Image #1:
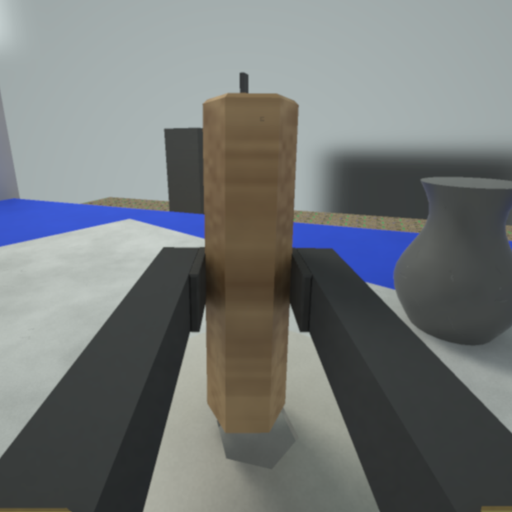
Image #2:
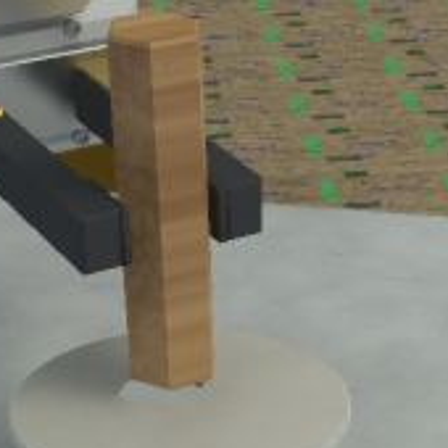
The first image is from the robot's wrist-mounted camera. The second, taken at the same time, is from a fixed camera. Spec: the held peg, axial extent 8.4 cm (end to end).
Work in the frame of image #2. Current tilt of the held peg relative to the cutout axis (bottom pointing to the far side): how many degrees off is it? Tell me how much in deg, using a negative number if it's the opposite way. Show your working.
If it were straight, the held peg would be seen about 63° from end-on
It's seen about 61° from end-on
Its tail end leans 63 - 61 = 2° to the near side, so its bottom points to the far side
=> 2

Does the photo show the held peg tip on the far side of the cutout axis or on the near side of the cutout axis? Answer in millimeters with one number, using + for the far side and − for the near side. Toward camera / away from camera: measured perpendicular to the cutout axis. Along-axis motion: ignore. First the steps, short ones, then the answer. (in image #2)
Image #2: bottom at [173, 370], cutout at [158, 386]
Image #1: bottom at [246, 406], cutout at [256, 428]
Let g be the gap along the axis, d the offset away from image #2's camera, and s the offset to the right in image #2
s ≈ 3.8 mm
In image #2 it looks 3.7 mm out along the axis: 0.89 g + 0.46 d = 3.7
In image #1 it looks 5.4 mm out along the axis: 0.67 g - 0.69 d + 0.27 s = 5.4
Solving: g = 4.9 mm, d = -1.5 mm
=> -1.5

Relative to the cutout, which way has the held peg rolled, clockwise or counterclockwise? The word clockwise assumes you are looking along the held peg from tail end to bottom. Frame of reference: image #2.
counterclockwise
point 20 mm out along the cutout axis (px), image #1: [256, 368]
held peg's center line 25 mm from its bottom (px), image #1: [247, 328]
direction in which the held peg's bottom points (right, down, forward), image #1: [-0.01, 0.98, 0.21]
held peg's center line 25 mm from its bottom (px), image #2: [168, 276]
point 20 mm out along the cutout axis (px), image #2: [154, 311]
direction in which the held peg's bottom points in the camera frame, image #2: [-0.01, 0.80, 0.60]
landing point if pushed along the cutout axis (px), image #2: [174, 388]
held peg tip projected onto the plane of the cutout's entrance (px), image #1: [246, 420]

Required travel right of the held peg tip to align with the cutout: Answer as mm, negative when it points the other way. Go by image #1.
2.9

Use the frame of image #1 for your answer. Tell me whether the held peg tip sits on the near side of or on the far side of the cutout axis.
far side
